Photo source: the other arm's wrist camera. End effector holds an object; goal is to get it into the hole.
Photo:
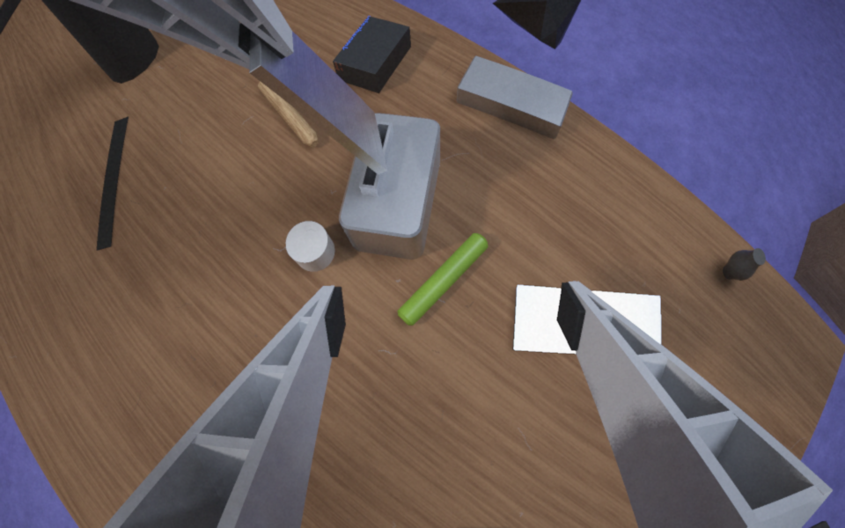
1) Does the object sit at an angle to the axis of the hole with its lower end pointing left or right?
right

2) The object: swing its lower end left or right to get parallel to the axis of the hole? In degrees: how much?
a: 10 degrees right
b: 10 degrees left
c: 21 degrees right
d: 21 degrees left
d

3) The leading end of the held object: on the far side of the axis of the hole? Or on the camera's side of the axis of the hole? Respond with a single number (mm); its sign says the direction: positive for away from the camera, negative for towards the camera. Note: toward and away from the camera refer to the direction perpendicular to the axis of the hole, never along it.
-0.9

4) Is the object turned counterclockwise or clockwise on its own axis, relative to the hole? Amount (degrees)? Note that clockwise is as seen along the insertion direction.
counterclockwise, 23 degrees

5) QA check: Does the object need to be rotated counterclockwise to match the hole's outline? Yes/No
No

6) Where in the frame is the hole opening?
(375, 153)

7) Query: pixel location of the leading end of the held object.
(376, 142)

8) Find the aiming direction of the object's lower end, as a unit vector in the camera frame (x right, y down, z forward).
[0.39, 0.21, 0.90]

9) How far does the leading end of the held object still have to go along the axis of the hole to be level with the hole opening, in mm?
12.7 mm

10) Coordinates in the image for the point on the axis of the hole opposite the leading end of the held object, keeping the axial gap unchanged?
(373, 141)

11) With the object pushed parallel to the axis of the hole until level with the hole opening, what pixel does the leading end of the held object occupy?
(379, 154)

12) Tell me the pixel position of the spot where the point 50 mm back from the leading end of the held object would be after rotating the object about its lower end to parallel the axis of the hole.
(363, 84)
